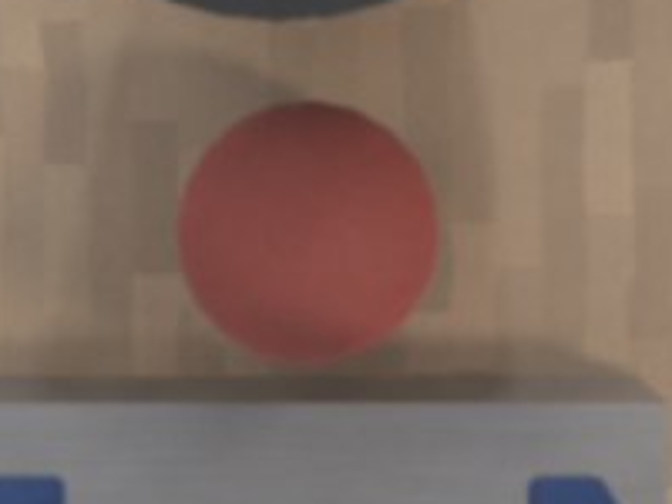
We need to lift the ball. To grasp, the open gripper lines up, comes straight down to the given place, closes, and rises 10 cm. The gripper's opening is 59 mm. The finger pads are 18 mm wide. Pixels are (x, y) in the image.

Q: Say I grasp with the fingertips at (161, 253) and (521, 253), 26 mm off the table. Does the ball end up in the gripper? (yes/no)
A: yes
